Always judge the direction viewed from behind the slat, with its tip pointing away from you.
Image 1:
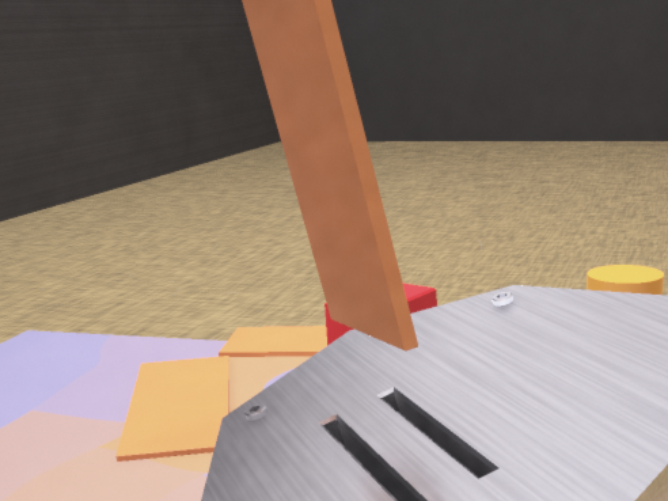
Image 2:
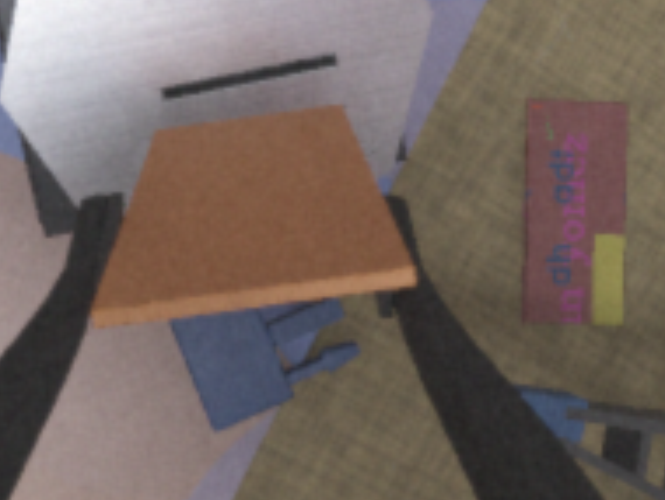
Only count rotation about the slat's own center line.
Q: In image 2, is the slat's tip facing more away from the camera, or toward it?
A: away

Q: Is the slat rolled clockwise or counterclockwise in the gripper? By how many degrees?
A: counterclockwise, 8°

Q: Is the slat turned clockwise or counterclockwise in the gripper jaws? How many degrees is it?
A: counterclockwise, 8°
